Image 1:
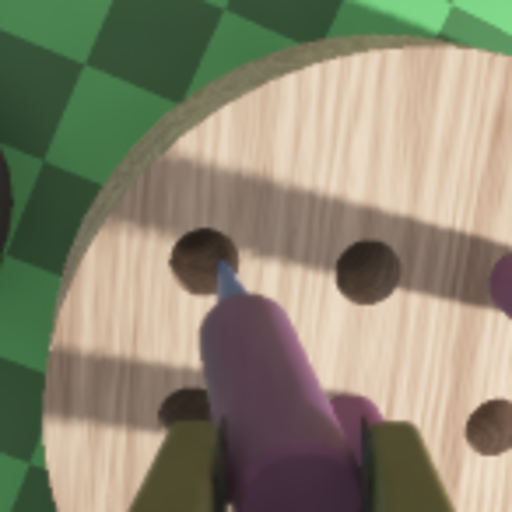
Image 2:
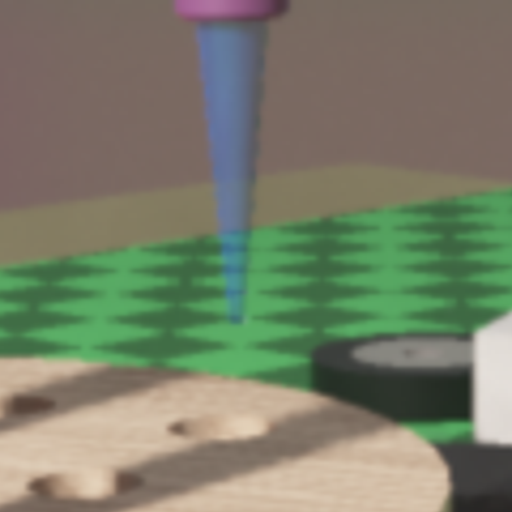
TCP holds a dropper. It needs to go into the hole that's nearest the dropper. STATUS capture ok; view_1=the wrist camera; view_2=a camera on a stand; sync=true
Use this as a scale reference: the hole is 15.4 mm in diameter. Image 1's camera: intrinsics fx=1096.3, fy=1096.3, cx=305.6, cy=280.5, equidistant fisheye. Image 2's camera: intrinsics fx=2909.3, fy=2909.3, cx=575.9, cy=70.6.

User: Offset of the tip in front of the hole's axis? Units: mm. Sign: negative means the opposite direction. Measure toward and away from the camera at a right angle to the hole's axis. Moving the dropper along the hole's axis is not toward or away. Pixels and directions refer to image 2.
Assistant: 3

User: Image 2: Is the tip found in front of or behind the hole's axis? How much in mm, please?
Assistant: in front, 3 mm
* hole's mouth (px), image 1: [204, 262]
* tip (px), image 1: [221, 265]
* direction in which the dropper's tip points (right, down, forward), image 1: [-0.16, -0.29, 0.94]
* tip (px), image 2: [237, 323]
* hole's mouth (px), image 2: [221, 426]
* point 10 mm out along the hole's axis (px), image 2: [220, 358]
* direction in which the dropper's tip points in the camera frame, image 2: [0.00, 1.00, 0.08]
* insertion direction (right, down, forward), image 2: [0.00, 1.00, 0.10]
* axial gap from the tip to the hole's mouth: 16 mm
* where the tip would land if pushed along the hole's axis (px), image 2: [238, 431]
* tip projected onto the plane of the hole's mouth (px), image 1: [214, 246]
